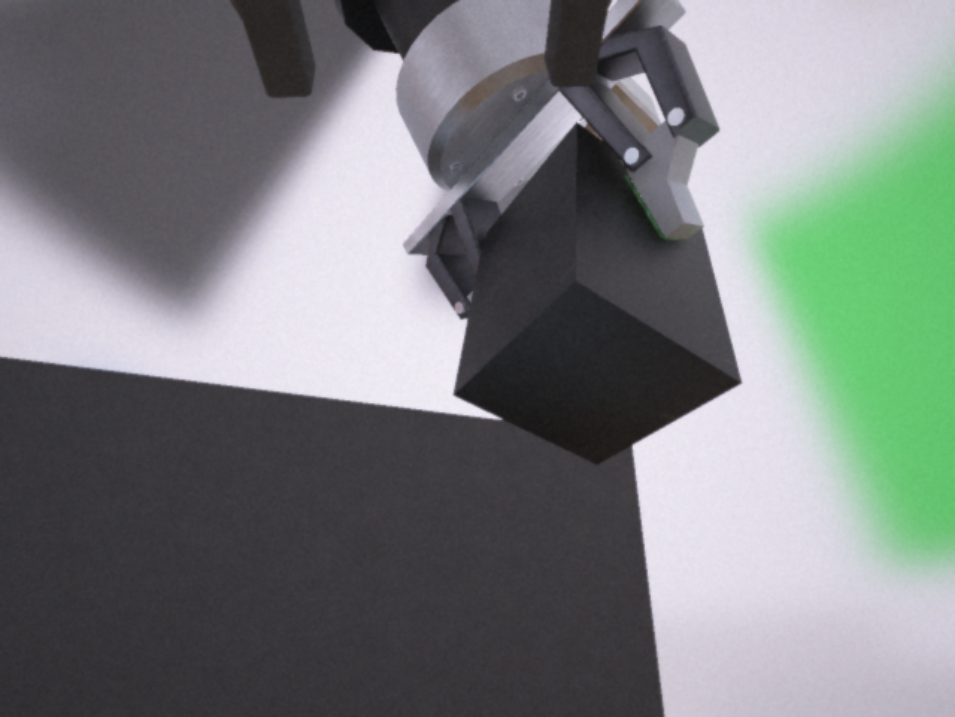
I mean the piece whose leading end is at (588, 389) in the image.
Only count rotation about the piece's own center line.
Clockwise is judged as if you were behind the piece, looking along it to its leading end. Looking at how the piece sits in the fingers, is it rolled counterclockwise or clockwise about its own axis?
Clockwise

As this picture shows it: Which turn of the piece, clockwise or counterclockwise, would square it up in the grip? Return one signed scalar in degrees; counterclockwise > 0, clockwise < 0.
-6

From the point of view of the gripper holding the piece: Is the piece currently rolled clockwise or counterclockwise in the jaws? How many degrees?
6° clockwise

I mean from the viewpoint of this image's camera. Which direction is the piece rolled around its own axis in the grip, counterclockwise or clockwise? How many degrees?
6° counterclockwise
